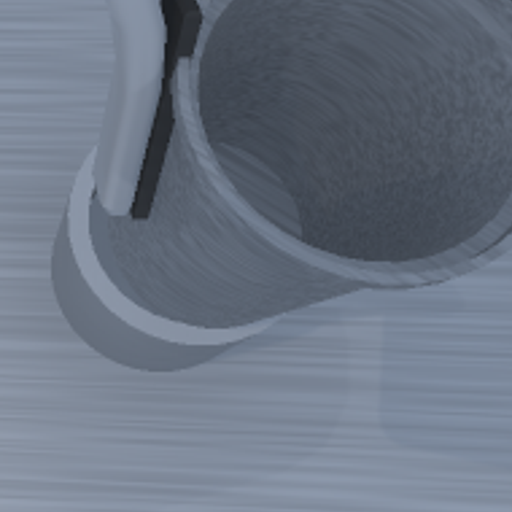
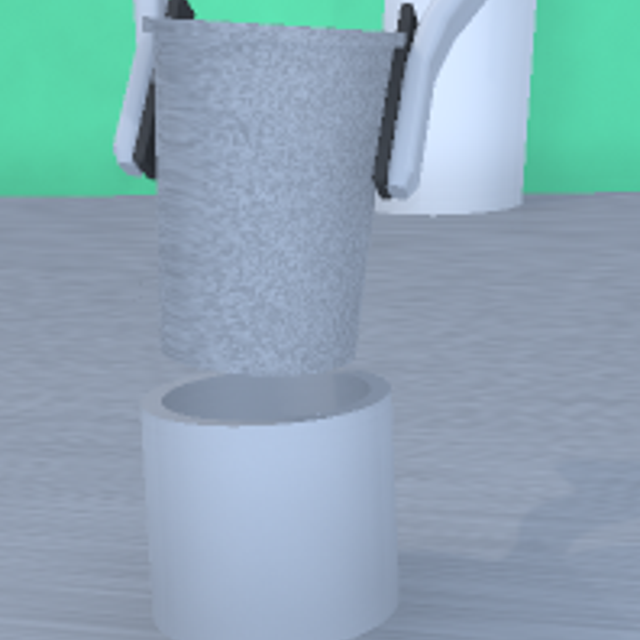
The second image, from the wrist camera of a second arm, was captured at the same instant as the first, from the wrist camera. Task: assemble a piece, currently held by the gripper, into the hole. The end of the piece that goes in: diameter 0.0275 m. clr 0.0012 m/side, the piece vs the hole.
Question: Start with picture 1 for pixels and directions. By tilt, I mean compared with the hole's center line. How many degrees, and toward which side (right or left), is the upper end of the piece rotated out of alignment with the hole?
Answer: 6° to the right

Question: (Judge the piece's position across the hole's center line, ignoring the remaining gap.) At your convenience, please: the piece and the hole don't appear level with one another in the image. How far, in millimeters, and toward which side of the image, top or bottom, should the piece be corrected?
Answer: Toward the top, 3 mm

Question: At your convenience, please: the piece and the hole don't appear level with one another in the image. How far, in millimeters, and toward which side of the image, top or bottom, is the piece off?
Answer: Toward the bottom, 3 mm

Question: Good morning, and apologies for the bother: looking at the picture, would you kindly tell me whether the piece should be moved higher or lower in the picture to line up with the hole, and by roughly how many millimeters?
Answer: Higher, by 3 mm
